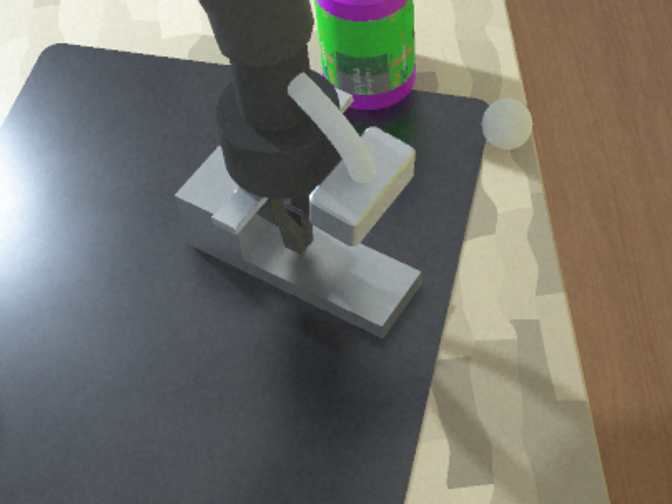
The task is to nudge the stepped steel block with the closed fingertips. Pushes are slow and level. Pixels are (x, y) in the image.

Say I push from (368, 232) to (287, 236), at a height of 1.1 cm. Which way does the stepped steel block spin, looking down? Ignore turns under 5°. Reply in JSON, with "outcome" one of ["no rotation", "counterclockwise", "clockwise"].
{"outcome": "clockwise"}
